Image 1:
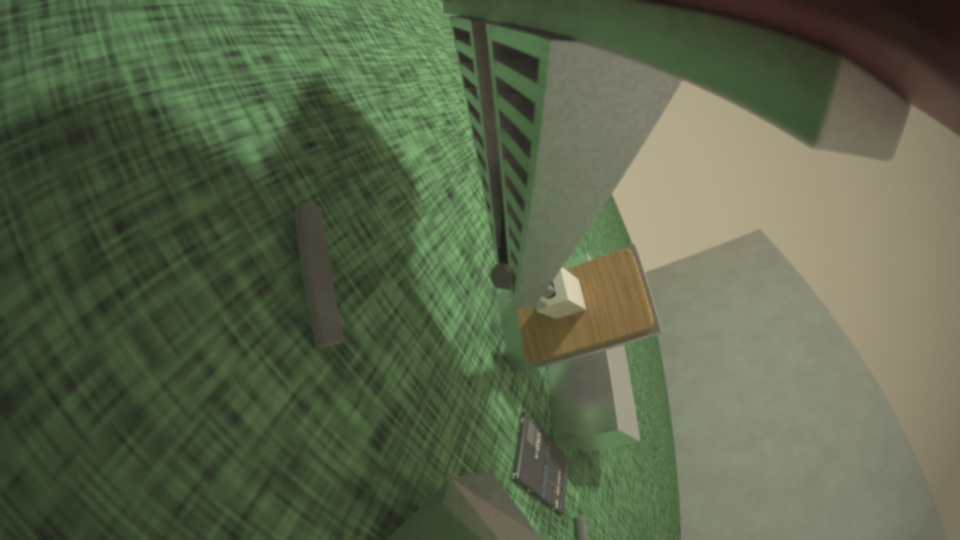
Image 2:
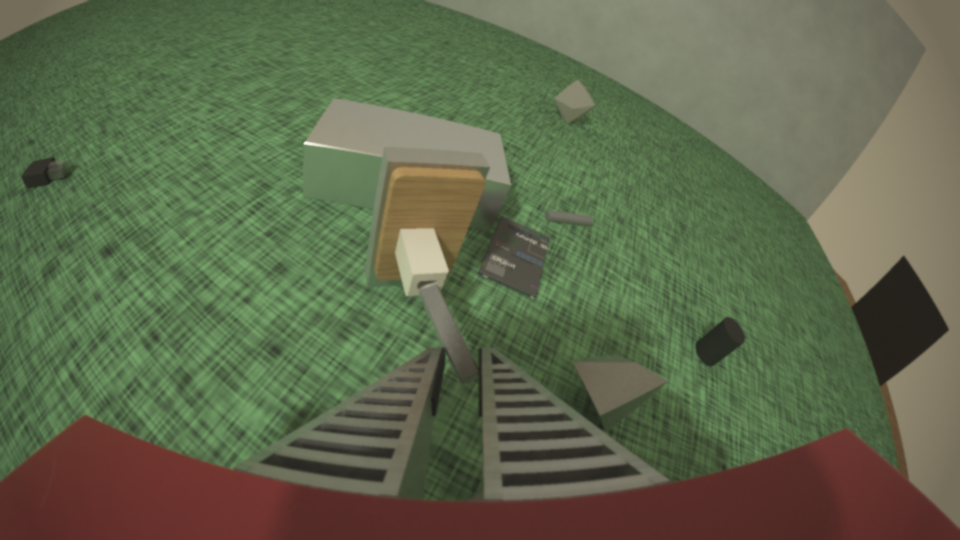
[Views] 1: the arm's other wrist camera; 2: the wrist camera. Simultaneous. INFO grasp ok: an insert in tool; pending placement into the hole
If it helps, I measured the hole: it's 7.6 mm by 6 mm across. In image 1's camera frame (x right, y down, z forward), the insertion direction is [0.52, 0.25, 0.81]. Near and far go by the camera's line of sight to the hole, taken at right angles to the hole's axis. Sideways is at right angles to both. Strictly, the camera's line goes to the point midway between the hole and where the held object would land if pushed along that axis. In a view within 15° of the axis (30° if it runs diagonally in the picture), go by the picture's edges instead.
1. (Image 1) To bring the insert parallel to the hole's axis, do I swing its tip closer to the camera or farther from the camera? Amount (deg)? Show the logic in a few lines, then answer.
If it were straight, the insert would be seen about 25° from end-on
It's seen about 21° from end-on
Its rear end leans 25 - 21 = 4° closer to the camera, so its tip points farther from the camera
Answer: closer, 4°

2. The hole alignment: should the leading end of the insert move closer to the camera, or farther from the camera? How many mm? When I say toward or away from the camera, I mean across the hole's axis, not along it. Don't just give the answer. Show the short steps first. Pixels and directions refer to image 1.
Image 1: tip at [546, 287], hole at [548, 288]
Image 2: tip at [428, 289], hole at [427, 284]
Let g be the gap along the axis, d the offset away from image 1's camera, and s the offset downward in image 1
s ≈ 0.0 mm
In image 1 it looks 1.0 mm out along the axis: 0.42 g + 0.91 d = 1.0
In image 2 it looks 1.9 mm out along the axis: 0.82 g + 0.22 d + 0.52 s = 1.9
Solving: g = 2.3 mm, d = 0.0 mm
Answer: 0.0 mm

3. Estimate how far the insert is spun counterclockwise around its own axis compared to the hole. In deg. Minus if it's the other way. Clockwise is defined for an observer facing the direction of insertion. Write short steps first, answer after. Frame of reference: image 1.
Across its tip, its midline runs from [540, 292] to [552, 282]
Matched to the hole, that would run from [539, 289] to [553, 285]
So it's rolled about 20° counterclockwise
Answer: 20

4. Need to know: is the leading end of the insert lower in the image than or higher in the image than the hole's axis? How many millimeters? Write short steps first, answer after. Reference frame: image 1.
Tip at [546, 287], hole at [548, 288]
Gap along the axis ≈ 2.2 mm
Pushed straight in, it lands at [548, 288]
Its miss has a component of 0.1 px down in the image
Scale that way ≈ 2.71 px/mm
Offset = 0.1 / 2.71 = 0.0 mm
Answer: 0.0 mm

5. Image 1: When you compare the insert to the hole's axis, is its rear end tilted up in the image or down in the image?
down
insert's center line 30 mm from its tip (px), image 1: [511, 277]
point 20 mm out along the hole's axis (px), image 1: [526, 276]
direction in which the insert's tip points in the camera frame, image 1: [0.50, 0.13, 0.86]
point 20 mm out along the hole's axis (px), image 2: [441, 331]
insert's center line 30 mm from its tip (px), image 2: [462, 362]
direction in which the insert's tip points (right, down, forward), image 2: [-0.43, -0.75, 0.50]
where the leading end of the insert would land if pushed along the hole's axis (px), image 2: [426, 284]
